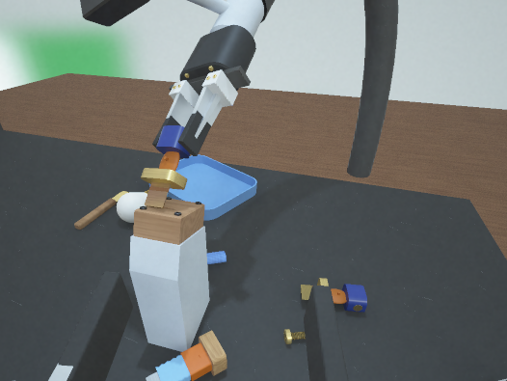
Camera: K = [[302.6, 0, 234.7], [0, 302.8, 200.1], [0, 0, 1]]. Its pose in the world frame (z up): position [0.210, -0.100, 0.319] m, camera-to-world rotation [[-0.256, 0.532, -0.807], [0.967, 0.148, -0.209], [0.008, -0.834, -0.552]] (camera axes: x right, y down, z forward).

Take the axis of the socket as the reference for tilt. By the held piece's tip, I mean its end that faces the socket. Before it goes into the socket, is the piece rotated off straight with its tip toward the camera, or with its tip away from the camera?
It's rotated with its tip toward the camera.
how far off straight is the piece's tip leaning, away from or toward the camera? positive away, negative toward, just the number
-23.1°
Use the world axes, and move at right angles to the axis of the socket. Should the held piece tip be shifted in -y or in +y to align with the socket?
+y
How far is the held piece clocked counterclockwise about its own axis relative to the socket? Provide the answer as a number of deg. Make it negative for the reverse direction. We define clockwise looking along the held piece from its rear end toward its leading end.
-20.2
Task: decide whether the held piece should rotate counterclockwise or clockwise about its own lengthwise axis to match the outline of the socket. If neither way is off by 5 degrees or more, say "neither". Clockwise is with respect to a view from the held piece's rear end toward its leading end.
counterclockwise
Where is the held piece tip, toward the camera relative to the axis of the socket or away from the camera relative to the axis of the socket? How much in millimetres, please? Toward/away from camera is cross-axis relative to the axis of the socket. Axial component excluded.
Can't tell exactly from this view: probably between 13.0 mm toward and 2.0 mm away. I'd look again from closer, or from another side.
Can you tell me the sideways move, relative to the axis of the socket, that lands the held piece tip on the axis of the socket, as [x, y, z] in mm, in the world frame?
[-9.2, 5.1, -3.8]
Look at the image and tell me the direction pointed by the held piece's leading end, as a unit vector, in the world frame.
[0.75, -0.05, -0.65]
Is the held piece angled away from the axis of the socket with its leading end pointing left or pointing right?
left
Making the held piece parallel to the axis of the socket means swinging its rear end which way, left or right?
left
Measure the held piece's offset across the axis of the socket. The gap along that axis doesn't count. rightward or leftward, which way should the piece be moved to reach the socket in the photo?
rightward
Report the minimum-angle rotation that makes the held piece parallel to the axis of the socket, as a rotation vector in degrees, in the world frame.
[3, 27, 1]
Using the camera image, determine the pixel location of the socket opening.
x=165, y=207
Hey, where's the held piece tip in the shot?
x=154, y=207
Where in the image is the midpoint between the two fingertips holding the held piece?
x=174, y=150
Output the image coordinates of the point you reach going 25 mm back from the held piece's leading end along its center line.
x=163, y=181
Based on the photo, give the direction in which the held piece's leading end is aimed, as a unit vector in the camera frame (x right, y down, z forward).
[-0.25, 0.94, -0.24]
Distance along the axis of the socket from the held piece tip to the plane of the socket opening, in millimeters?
1.9 mm
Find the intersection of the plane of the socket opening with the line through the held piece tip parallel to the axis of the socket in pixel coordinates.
x=154, y=209
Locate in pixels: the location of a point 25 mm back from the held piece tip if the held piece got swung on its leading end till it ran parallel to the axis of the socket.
x=156, y=179
